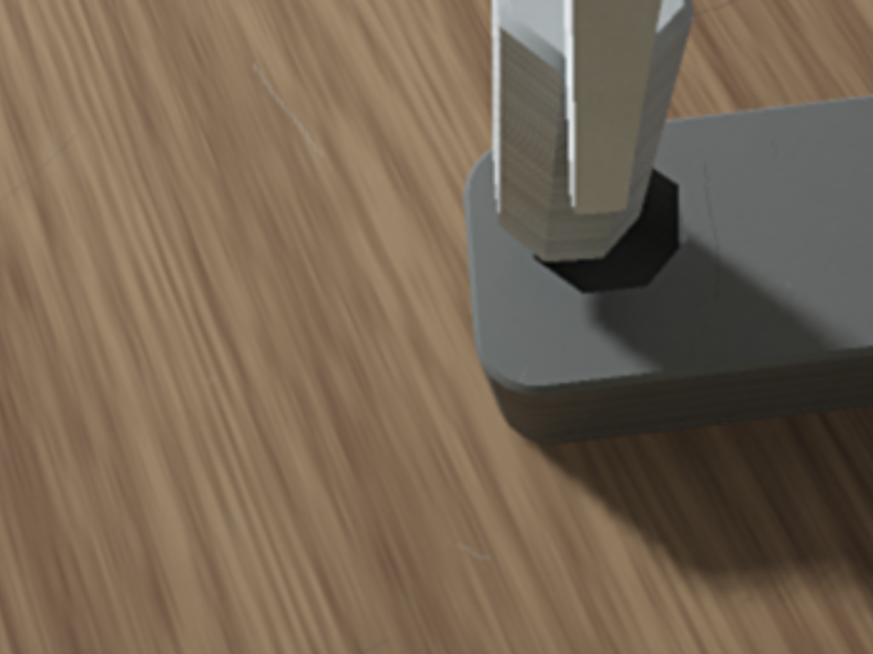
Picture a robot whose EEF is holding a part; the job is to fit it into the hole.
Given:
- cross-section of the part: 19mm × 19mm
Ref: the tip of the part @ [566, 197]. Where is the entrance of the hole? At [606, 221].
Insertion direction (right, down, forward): [0.05, 0.38, 0.92]
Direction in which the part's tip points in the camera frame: [-0.08, 0.28, 0.96]
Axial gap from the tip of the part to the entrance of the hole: 9 mm
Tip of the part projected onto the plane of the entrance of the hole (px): [571, 226]
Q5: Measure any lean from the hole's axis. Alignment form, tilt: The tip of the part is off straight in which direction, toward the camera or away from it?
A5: The tip is off straight by 7° away from the camera.
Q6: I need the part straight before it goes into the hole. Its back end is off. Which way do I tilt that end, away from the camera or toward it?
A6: Away from the camera.
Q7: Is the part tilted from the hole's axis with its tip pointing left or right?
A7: Left
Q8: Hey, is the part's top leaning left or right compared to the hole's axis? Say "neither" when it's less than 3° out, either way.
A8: Right
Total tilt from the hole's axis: 10°
